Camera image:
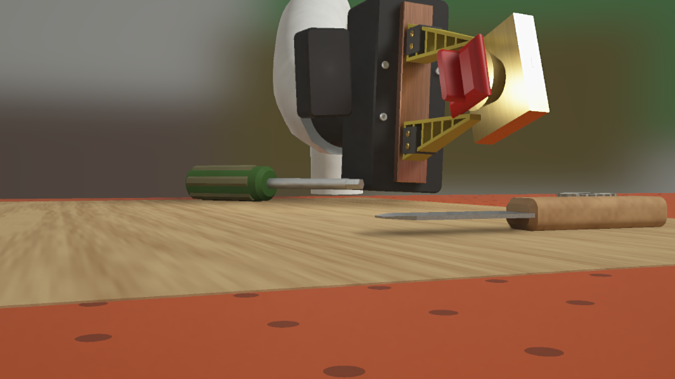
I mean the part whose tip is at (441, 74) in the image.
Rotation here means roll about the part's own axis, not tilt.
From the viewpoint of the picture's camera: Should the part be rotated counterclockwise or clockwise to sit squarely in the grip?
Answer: clockwise
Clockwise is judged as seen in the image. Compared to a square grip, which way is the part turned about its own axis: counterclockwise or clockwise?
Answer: counterclockwise
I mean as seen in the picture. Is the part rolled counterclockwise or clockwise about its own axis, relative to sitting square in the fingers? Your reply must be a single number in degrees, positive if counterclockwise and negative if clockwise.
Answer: 17
